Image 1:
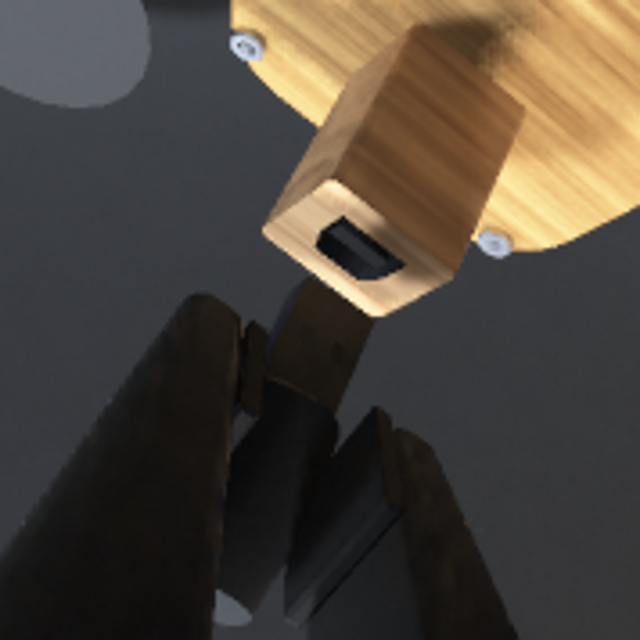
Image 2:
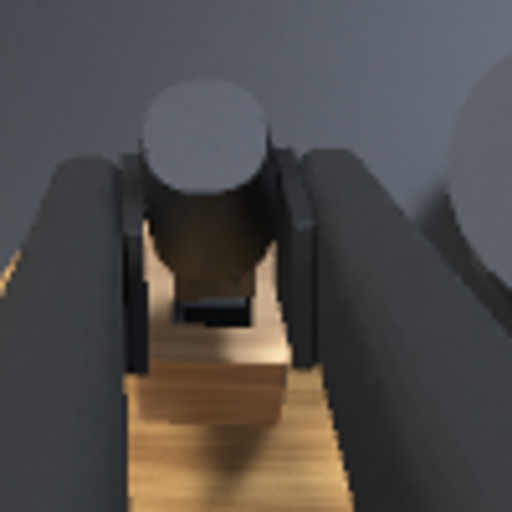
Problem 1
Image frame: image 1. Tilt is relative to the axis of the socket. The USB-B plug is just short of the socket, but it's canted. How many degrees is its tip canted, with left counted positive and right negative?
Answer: +2.3°
